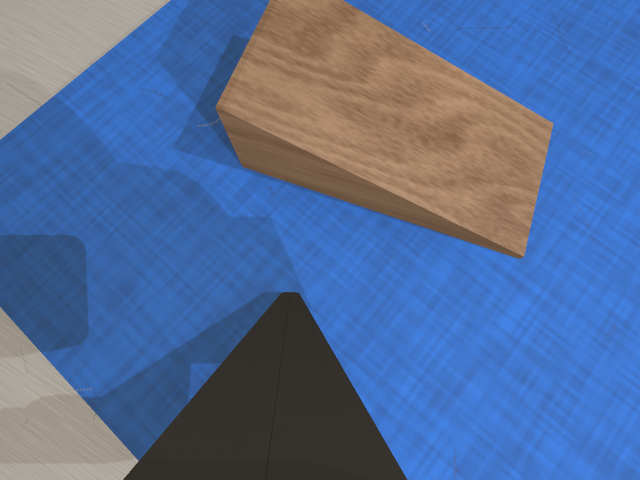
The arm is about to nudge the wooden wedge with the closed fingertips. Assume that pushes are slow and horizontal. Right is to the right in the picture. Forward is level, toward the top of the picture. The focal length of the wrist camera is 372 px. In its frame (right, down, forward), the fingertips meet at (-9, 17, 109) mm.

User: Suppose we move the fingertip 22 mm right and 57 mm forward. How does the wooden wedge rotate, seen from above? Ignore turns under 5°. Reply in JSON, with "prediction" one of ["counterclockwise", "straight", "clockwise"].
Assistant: {"prediction": "straight"}
